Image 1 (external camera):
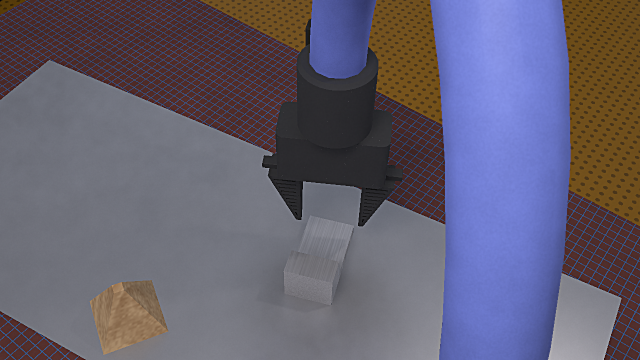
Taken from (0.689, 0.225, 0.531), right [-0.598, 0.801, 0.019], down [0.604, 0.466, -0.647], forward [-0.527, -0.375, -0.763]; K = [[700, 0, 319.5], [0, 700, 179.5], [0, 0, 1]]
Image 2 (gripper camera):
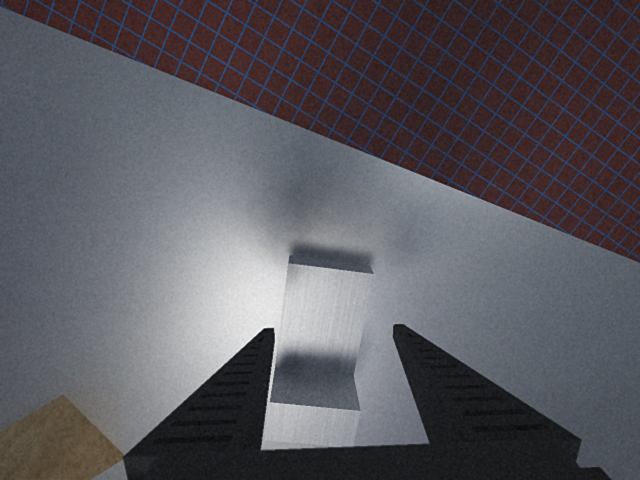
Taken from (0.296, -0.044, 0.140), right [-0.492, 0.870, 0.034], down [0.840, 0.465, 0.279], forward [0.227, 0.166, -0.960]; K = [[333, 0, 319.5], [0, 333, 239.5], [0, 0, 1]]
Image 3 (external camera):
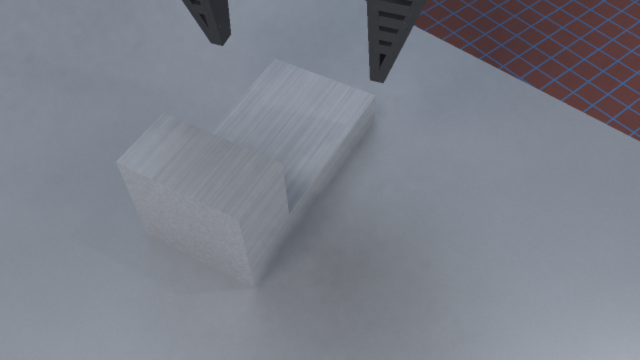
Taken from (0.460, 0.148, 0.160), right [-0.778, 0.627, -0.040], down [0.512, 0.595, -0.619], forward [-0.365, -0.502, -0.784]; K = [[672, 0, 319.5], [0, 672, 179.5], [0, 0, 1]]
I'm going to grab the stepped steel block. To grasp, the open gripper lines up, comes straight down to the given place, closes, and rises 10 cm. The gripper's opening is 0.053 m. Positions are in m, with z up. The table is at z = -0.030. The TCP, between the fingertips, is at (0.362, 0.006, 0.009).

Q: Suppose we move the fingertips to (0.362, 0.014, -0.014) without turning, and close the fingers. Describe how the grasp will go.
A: The fingers miss it, and close on air.
